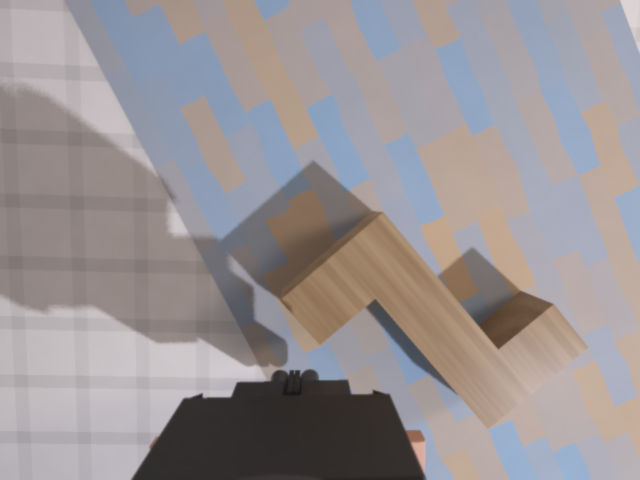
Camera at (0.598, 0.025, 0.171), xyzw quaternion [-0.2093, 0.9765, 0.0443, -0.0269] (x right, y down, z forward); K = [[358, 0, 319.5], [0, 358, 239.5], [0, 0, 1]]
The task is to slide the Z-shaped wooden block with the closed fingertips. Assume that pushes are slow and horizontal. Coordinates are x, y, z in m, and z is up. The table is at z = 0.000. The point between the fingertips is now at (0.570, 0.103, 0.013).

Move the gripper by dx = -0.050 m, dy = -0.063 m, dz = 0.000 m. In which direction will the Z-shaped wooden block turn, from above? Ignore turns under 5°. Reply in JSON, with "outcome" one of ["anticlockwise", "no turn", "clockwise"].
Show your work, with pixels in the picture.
The push goes from (295, 385) to (450, 305).
In the picture, it goes mostly right.
The center of mass is at (428, 315).
The push's line passes through the center of mass.
Pushing right, through the center of mass, slides it with almost no turn.
Answer: {"outcome": "no turn"}

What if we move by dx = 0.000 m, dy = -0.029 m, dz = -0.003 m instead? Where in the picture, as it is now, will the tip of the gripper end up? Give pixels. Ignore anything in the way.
(320, 327)
